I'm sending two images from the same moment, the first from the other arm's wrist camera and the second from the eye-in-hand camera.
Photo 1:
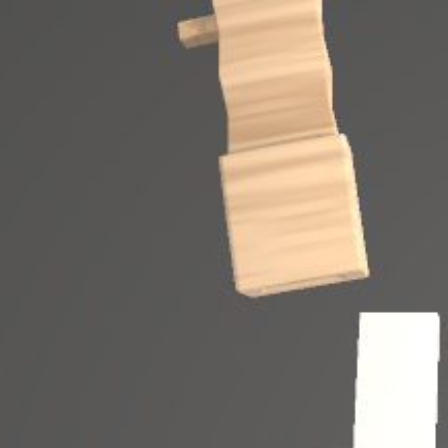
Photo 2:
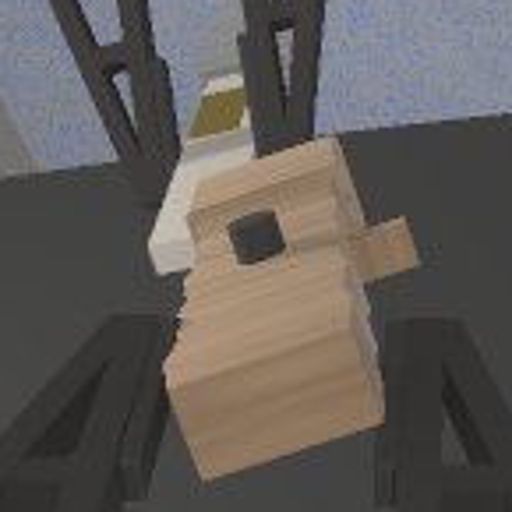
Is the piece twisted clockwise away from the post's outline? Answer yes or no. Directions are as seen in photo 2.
No
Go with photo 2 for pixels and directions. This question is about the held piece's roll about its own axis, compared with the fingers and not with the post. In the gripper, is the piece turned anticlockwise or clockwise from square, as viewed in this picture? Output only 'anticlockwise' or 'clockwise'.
anticlockwise
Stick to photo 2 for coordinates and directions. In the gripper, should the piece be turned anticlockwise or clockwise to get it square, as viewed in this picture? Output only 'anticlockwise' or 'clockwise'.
clockwise
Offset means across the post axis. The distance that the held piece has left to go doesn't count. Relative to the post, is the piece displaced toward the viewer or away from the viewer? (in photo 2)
Toward the viewer
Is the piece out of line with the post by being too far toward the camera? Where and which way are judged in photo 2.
Yes
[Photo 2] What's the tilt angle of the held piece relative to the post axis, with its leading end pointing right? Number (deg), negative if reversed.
-2
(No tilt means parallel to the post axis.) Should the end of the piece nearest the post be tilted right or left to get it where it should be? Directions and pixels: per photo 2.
right
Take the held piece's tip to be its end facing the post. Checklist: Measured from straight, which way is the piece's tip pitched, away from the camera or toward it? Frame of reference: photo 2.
The tip is pitched 16° away from the camera.
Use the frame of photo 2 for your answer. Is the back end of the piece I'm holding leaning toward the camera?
Yes.
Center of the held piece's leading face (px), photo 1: [304, 283]
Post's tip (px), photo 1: [400, 316]
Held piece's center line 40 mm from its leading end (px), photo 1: [273, 50]
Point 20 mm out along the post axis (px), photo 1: [406, 203]
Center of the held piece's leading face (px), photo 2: [279, 199]
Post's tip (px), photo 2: [194, 251]
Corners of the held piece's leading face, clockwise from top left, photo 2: [193, 180], [335, 132], [364, 218], [223, 265]
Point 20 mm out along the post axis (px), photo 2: [171, 325]
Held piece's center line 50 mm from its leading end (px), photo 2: [277, 294]
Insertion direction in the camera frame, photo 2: [0.00, -0.55, 0.84]
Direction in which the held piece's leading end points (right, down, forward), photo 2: [-0.11, -0.31, 0.95]
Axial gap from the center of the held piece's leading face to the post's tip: 3.5 mm
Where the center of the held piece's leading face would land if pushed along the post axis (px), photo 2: [281, 188]
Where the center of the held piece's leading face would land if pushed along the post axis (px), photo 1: [303, 304]
